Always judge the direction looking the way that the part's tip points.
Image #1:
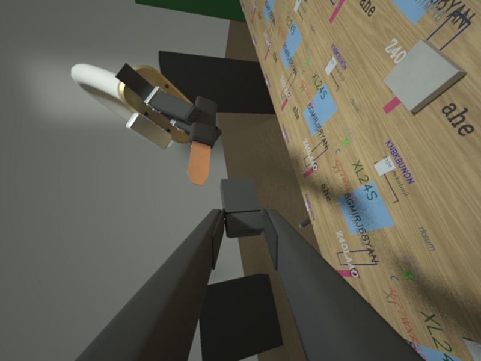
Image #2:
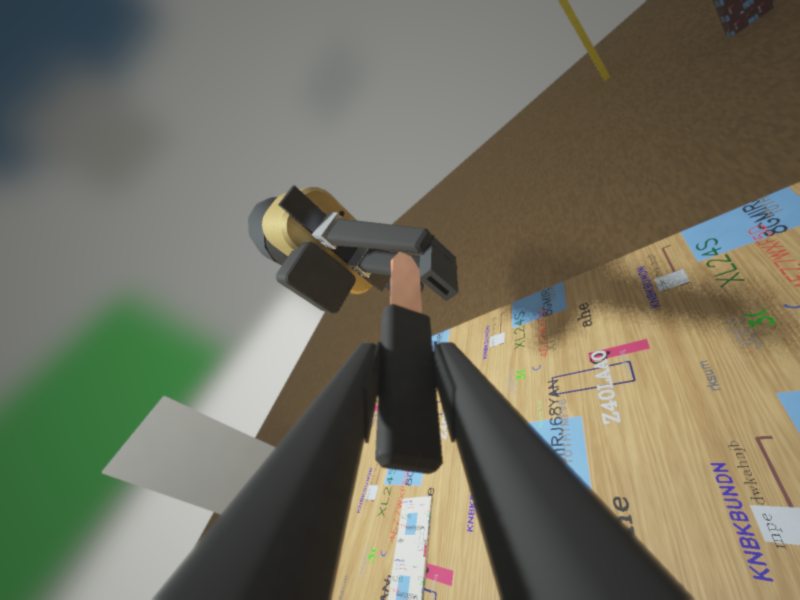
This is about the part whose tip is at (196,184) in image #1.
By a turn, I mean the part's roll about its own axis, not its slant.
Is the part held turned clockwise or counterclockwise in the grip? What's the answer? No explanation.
Clockwise

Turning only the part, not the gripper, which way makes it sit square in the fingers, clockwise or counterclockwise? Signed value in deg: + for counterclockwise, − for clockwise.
+28

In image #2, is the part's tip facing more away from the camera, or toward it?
Away
